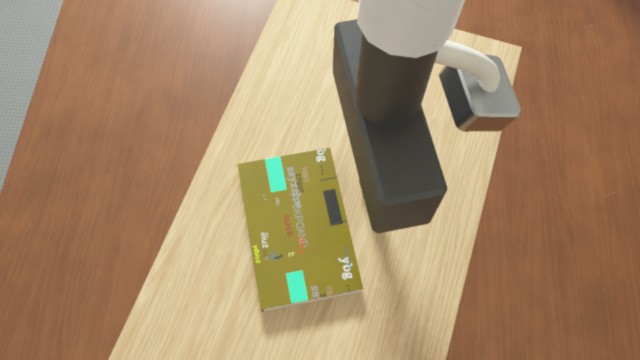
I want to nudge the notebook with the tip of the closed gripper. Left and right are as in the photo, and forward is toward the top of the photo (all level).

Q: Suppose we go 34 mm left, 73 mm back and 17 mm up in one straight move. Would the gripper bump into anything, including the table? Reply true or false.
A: false
